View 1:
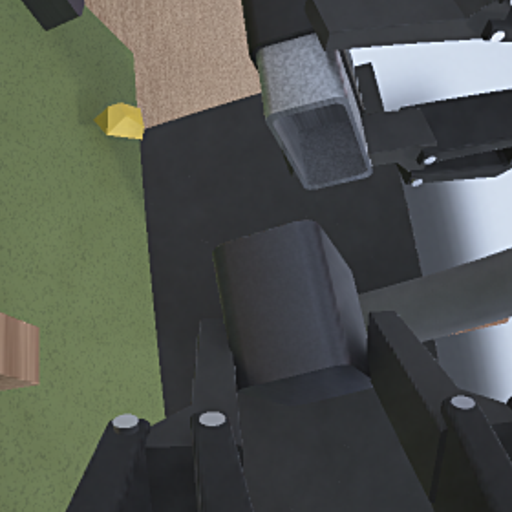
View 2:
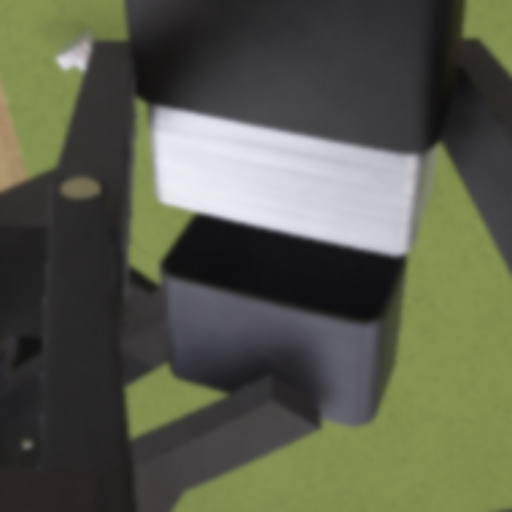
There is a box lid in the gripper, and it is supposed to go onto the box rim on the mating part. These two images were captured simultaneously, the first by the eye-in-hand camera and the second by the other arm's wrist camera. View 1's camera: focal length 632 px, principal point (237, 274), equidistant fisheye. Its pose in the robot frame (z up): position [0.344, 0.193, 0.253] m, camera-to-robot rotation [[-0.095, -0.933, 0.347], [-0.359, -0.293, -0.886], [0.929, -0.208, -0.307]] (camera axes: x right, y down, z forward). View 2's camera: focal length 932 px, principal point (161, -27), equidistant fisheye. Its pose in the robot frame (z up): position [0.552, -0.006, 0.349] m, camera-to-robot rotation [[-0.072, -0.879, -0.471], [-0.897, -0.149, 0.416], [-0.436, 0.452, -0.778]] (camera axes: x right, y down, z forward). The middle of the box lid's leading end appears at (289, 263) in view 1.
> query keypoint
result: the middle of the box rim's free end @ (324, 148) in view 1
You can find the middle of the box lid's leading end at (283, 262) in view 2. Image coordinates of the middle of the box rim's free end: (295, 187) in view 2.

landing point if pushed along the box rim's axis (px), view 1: (273, 149)
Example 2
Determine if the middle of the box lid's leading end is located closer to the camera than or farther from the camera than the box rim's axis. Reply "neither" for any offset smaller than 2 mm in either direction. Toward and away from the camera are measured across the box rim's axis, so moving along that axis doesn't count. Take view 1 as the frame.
closer
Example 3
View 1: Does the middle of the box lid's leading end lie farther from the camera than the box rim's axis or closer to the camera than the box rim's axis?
closer
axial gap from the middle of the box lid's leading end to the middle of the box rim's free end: 35.3 mm
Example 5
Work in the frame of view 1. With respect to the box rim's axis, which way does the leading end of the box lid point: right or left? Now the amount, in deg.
left, 4°
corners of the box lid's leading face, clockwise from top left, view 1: (205, 248), (313, 214), (354, 275), (271, 298)
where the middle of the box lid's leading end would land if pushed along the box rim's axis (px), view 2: (284, 136)
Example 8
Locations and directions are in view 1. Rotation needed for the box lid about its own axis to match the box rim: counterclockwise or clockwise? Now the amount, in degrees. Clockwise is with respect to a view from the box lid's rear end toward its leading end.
clockwise, 1°
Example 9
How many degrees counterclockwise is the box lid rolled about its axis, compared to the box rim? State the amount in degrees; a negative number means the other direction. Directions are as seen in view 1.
1
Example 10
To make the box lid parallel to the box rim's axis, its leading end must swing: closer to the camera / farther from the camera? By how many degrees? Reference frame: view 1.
farther, 1°
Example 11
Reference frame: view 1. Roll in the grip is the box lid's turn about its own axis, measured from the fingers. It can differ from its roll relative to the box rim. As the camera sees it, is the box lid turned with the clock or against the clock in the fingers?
against
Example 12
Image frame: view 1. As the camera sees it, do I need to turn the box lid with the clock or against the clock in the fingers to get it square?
with
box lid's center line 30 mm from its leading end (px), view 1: (312, 374)
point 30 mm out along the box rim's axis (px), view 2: (292, 297)
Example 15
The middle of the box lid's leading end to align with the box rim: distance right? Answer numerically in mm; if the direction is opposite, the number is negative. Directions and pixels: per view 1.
14.5
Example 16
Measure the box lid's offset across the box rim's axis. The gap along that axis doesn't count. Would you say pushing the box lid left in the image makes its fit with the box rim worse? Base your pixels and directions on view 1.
Yes
